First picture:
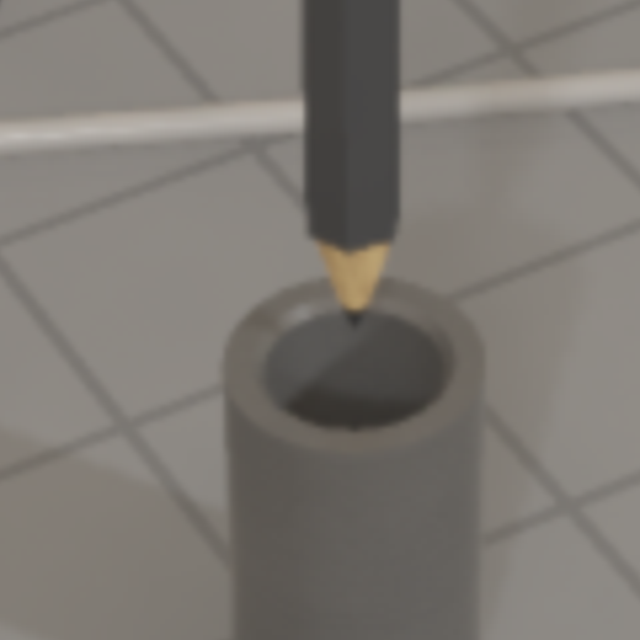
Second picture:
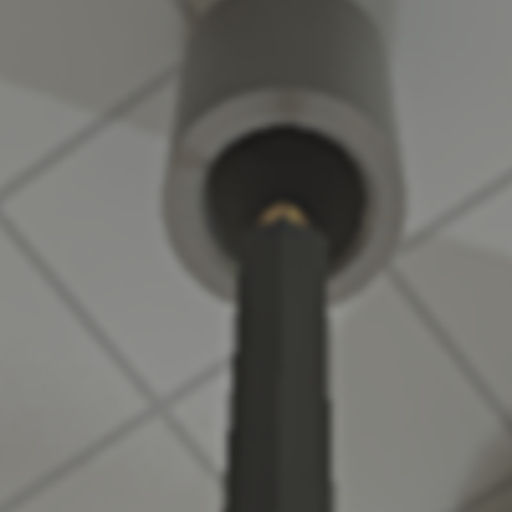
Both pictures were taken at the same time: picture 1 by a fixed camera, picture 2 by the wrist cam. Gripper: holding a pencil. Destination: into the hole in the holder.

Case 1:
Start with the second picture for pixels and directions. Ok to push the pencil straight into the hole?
Yes. It's lined up and straight, so guide it straight in.

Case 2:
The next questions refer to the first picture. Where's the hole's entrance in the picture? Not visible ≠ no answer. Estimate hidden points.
[353, 361]

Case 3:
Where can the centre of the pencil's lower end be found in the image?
[354, 323]

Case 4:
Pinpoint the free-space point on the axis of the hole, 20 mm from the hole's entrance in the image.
[352, 205]

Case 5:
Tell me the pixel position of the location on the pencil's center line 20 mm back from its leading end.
[352, 165]

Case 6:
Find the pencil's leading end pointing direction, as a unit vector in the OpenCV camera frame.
[0.08, 0.68, 0.73]

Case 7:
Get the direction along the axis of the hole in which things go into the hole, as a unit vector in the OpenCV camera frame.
[0.08, 0.68, 0.73]

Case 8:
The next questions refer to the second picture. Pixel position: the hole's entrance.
[283, 205]

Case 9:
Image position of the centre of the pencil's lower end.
[283, 208]

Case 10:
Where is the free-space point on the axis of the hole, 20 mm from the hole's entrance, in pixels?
[282, 281]

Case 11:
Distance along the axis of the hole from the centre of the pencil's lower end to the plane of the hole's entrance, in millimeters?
4 mm

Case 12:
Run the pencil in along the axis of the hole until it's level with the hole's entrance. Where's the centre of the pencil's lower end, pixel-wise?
[283, 194]

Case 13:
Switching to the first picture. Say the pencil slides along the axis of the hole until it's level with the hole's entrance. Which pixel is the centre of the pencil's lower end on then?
[355, 353]
